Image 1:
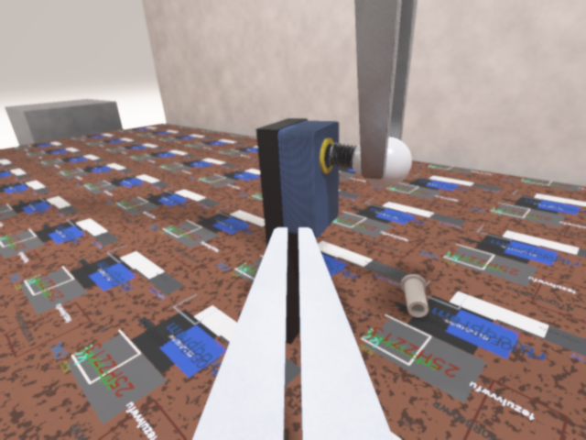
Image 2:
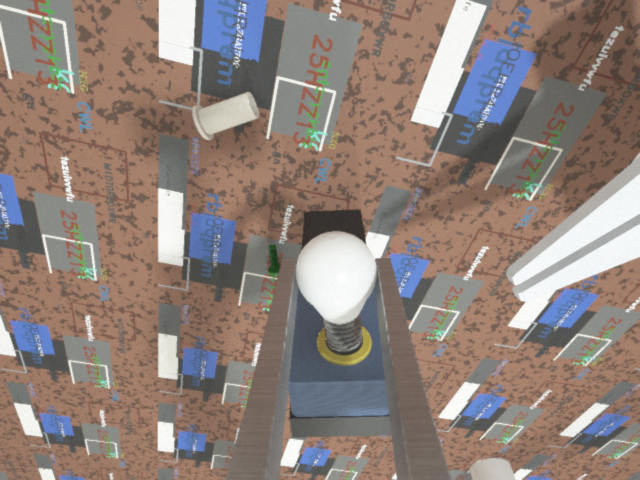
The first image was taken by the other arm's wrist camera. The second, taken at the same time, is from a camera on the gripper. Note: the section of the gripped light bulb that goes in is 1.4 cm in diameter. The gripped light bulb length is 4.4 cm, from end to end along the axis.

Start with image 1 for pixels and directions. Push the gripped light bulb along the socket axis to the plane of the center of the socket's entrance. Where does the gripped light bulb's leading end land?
[328, 153]
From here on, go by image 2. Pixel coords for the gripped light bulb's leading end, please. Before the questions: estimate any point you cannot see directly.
[344, 339]
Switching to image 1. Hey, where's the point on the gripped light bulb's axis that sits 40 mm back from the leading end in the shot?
[403, 165]
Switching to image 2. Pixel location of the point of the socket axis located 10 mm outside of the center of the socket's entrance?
[343, 321]
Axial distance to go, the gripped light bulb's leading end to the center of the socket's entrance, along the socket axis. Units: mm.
2.0 mm
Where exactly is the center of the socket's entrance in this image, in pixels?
[344, 340]
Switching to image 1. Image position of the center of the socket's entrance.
[328, 156]
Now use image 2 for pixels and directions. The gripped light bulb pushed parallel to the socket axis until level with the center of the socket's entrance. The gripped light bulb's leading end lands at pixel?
[344, 342]
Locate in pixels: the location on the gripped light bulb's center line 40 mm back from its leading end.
[333, 247]
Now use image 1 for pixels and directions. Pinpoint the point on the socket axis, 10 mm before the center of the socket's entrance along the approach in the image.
[345, 157]
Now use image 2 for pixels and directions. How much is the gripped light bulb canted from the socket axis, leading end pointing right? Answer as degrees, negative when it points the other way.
4
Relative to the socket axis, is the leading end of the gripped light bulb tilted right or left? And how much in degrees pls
right, 4°
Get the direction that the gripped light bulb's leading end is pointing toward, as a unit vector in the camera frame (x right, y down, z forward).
[0.12, 0.87, 0.48]
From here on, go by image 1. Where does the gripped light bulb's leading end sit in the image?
[332, 154]
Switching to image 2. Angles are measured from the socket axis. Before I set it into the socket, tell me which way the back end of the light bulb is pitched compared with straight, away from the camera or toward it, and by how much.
Away from the camera by 6°
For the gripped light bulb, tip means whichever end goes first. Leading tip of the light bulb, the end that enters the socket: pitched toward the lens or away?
Toward the lens
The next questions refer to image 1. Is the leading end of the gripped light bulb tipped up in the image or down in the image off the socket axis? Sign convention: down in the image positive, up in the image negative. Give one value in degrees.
-5
